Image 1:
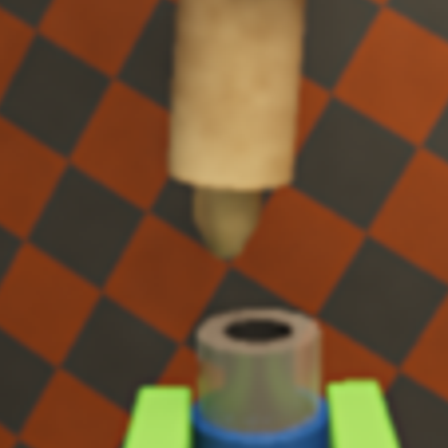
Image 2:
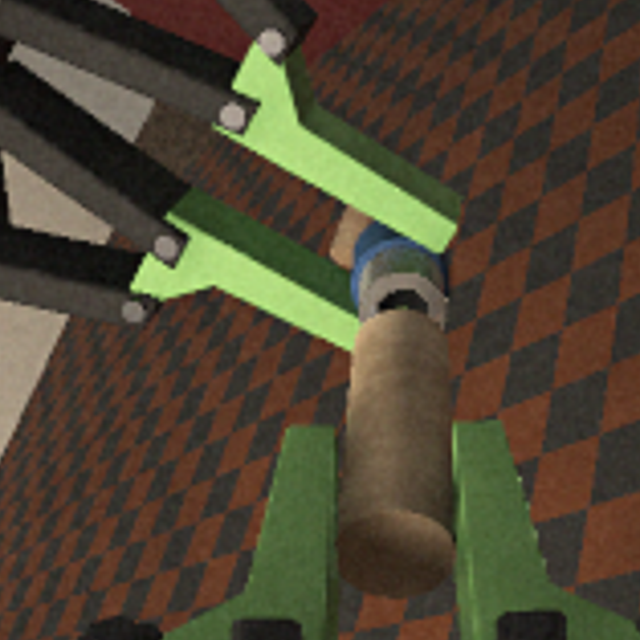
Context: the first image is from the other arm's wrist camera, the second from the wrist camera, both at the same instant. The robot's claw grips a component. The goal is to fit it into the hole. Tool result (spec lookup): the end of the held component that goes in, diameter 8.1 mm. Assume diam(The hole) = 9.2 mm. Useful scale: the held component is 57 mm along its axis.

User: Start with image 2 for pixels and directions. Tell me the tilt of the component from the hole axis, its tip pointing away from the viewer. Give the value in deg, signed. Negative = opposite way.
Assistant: -4.6
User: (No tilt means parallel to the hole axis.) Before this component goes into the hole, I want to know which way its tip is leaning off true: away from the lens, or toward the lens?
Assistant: Toward the lens
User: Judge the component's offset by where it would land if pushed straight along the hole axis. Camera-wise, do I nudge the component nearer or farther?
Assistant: farther
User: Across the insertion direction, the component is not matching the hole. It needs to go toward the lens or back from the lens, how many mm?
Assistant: Back from the lens, 4.8 mm.
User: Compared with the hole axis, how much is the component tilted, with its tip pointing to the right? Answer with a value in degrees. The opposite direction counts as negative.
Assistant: 2.2
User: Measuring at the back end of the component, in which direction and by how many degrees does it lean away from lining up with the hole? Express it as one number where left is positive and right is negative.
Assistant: +2.2°
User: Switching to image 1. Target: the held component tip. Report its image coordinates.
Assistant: (224, 254)
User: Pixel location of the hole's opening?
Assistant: (258, 330)
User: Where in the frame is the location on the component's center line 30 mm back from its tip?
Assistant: (240, 11)
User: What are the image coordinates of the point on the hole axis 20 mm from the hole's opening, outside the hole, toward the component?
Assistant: (255, 180)
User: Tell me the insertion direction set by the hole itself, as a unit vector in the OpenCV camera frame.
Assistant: [0.03, 0.98, 0.19]
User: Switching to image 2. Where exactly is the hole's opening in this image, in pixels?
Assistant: (402, 312)
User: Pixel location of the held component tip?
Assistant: (402, 316)
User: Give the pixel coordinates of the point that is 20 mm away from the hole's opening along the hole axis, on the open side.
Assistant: (405, 367)
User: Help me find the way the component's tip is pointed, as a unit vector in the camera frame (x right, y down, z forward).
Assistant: [0.09, -0.38, 0.92]
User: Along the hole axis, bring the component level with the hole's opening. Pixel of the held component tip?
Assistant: (400, 287)
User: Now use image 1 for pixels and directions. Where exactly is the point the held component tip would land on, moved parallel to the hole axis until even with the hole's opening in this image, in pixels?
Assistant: (226, 338)
